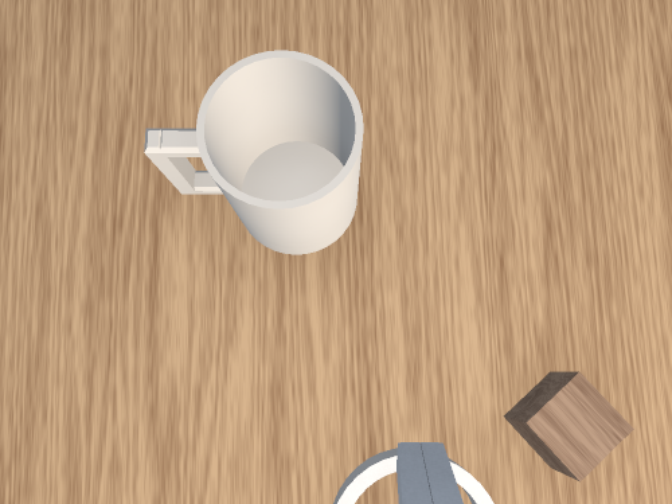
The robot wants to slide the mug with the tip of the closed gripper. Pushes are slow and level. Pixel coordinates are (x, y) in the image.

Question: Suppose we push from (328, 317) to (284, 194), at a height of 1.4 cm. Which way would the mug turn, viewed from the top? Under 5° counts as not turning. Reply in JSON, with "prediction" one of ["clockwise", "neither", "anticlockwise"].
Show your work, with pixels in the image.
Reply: In the image, it goes mostly up.
The center of mass is at (279, 171). Projected to the push's height, it's at (284, 187).
The push's line passes through the center of mass.
Pushing up, through the center of mass, slides it with almost no turn.
Answer: {"prediction": "neither"}
